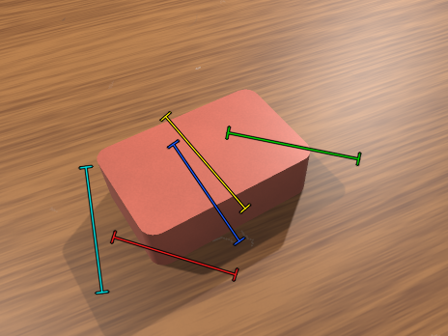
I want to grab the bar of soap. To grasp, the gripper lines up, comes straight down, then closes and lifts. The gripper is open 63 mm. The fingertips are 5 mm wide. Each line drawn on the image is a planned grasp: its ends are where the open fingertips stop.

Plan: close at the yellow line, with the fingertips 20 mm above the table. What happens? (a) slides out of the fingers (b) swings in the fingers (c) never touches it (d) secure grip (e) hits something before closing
d
